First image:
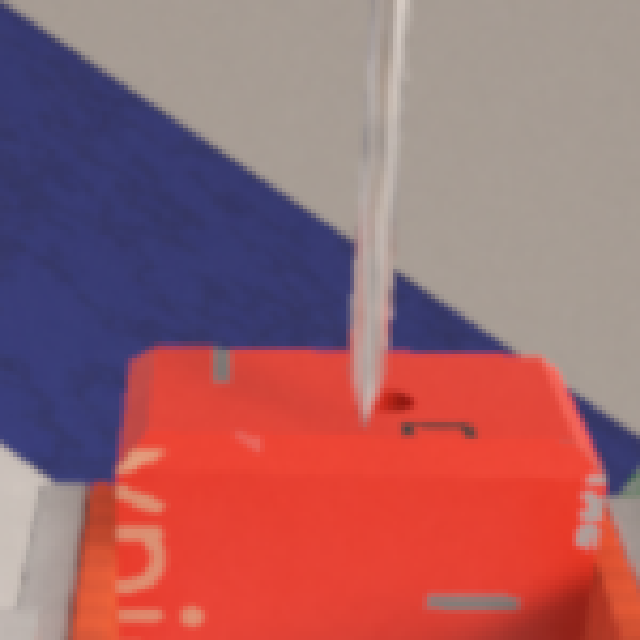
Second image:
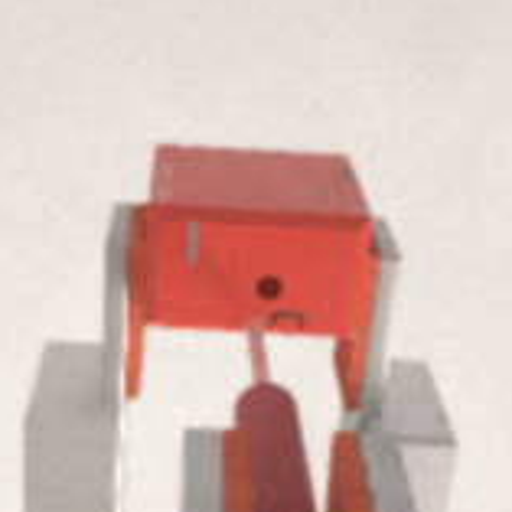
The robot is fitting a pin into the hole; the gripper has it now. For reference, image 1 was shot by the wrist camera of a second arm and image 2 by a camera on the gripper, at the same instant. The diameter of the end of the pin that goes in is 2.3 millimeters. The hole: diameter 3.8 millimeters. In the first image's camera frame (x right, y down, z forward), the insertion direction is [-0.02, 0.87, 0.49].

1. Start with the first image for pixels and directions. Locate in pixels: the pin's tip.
(363, 426)

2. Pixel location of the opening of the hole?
(386, 401)

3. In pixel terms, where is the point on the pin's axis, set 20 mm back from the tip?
(384, 104)

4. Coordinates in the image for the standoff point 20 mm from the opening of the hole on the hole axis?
(410, 92)

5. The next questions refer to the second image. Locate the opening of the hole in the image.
(269, 288)

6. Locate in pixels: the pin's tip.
(253, 319)

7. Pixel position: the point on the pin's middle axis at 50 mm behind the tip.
(273, 469)

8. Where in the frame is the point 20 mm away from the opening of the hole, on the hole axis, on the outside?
(277, 342)

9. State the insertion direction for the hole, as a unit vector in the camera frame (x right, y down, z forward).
[0.00, -0.45, 0.89]

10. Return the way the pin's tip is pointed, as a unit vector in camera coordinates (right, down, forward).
[0.00, -0.41, 0.91]

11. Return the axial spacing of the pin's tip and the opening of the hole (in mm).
0.2 mm

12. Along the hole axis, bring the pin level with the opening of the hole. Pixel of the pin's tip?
(253, 319)

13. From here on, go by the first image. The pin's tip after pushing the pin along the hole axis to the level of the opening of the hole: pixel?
(362, 429)

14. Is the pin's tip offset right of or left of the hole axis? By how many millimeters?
left, 1.4 mm

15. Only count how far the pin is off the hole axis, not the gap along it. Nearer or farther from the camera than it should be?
nearer

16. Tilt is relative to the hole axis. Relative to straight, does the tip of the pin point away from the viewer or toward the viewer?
toward

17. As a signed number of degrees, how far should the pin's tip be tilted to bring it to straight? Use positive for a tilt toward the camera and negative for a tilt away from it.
-3°

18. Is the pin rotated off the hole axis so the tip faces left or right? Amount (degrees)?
0°

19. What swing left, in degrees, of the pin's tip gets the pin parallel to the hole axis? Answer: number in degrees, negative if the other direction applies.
0
